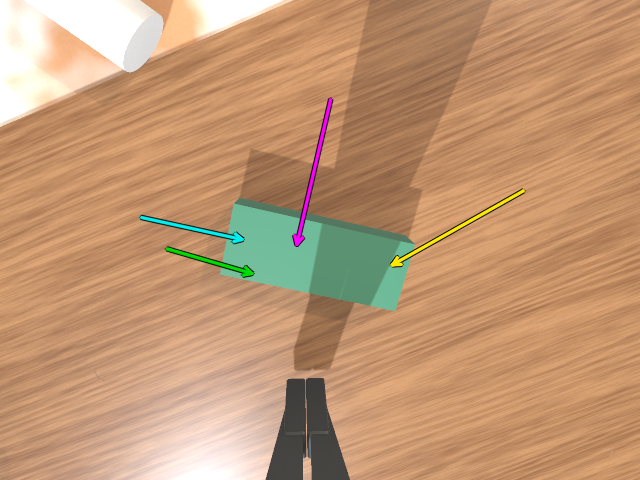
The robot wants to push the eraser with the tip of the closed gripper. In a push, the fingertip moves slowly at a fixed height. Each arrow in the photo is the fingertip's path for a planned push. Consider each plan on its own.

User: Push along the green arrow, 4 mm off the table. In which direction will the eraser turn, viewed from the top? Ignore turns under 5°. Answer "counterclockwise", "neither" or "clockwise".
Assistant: counterclockwise

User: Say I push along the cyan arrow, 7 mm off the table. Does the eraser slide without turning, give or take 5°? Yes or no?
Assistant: Yes
